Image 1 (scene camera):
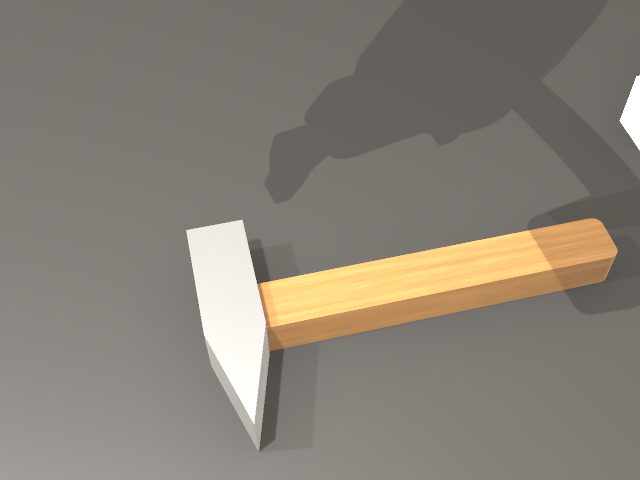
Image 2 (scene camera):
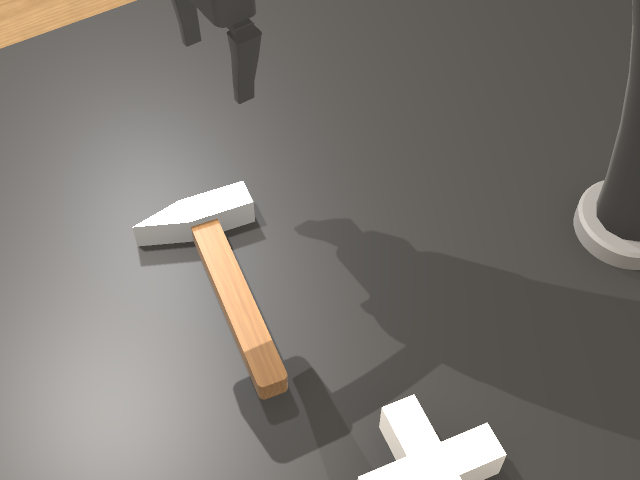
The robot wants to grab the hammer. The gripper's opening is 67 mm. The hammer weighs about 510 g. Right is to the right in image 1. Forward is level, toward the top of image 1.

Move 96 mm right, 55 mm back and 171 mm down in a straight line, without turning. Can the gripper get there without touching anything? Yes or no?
Yes
